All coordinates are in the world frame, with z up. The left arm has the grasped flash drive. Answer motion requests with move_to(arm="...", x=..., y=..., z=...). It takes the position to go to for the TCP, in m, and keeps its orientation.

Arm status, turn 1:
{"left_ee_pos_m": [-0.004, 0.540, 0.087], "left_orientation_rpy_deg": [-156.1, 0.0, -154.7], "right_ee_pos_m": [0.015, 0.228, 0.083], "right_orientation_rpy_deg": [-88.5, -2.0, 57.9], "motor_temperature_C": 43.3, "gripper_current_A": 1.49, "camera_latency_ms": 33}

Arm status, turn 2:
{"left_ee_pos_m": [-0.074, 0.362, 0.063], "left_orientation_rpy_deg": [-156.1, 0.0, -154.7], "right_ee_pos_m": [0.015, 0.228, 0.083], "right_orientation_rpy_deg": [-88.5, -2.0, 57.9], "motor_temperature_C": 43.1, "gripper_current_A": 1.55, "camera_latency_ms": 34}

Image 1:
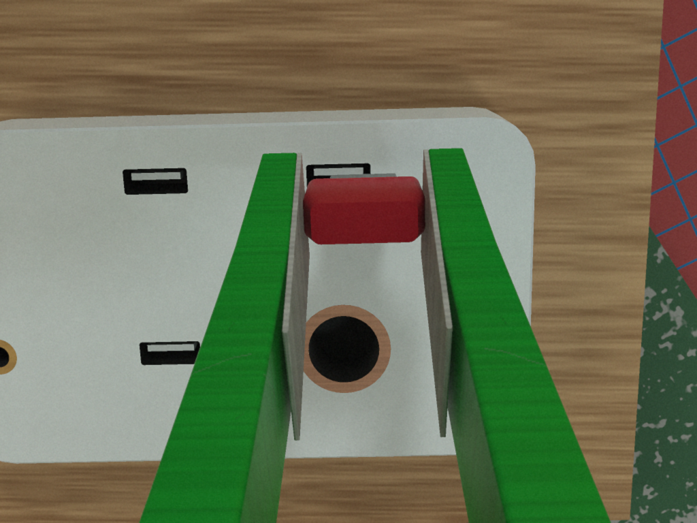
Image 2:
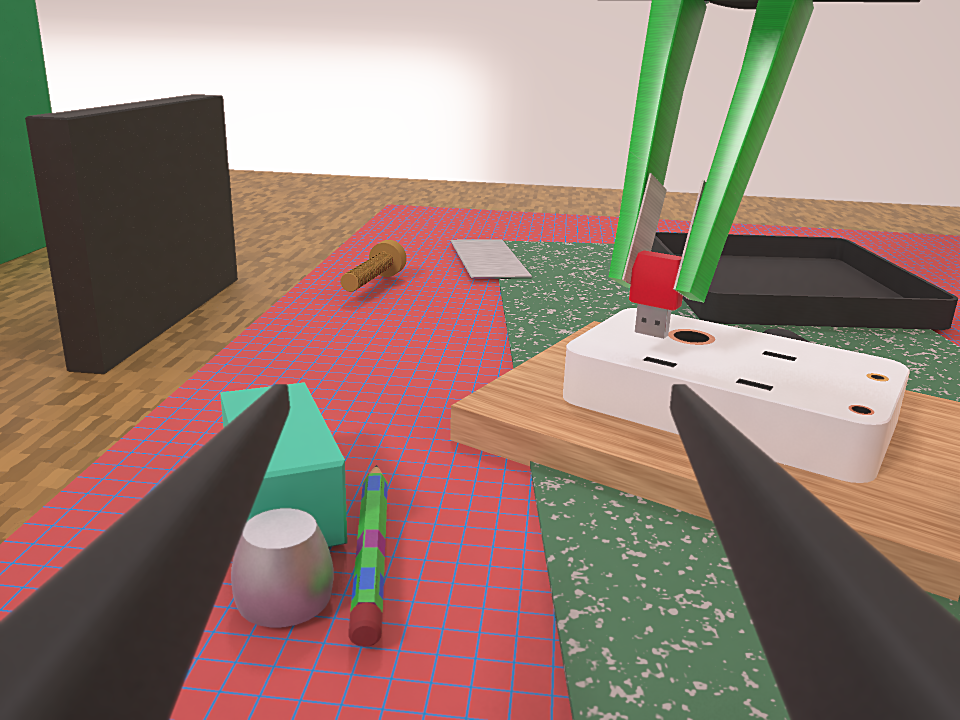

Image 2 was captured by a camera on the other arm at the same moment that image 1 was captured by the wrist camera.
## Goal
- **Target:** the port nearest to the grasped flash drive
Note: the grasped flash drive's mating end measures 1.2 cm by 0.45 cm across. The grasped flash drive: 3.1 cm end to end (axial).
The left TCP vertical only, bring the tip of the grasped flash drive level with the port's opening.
move_to(arm="left", x=-0.074, y=0.362, z=0.053)

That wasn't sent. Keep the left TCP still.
move_to(arm="left", x=-0.074, y=0.362, z=0.063)
